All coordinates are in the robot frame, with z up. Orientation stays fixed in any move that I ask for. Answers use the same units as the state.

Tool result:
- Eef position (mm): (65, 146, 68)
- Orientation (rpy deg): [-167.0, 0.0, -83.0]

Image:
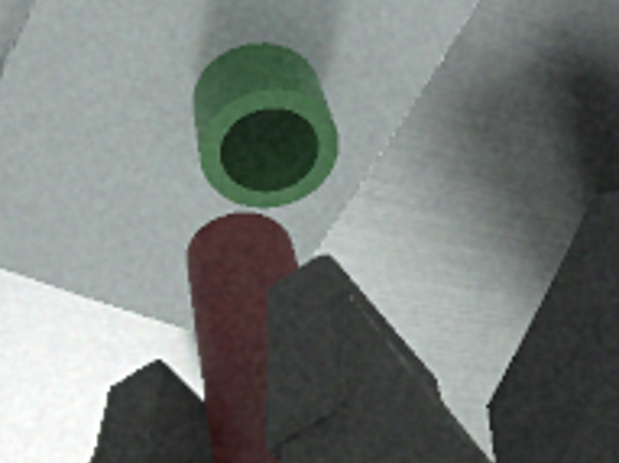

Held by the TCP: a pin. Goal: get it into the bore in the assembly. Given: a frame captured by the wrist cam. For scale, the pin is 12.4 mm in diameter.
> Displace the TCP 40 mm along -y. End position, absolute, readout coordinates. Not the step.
(65, 106, 68)

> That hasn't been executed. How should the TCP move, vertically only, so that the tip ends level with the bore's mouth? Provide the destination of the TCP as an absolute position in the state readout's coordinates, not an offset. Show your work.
Now at (65, 146, 68)
Move by (0, 0, -22)
x: 65 + 0 = 65
y: 146 + 0 = 146
z: 68 - 22 = 46
Final answer: (65, 146, 46)
